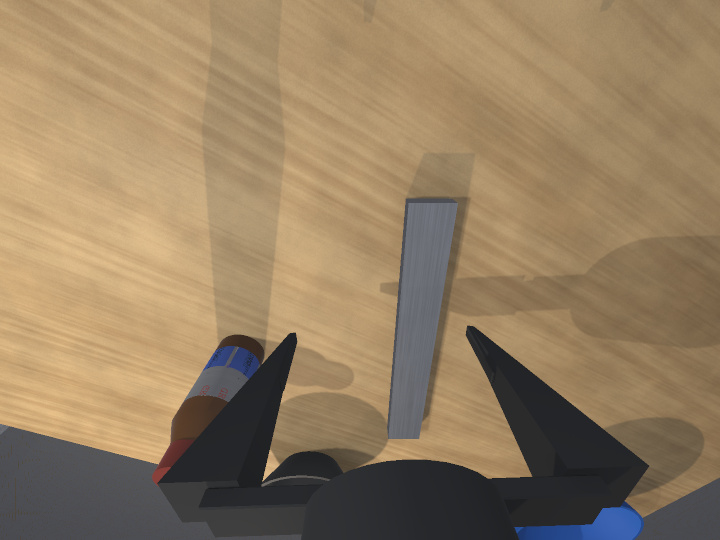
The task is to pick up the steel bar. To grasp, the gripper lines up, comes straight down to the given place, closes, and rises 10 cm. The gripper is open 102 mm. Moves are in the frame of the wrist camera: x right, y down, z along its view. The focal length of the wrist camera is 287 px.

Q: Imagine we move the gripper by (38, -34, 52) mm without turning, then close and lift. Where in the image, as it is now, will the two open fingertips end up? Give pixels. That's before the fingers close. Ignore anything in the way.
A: (359, 278) and (489, 272)

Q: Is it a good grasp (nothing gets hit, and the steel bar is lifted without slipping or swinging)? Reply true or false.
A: false

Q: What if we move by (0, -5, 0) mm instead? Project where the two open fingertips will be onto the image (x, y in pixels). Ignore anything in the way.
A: (296, 329) and (466, 322)
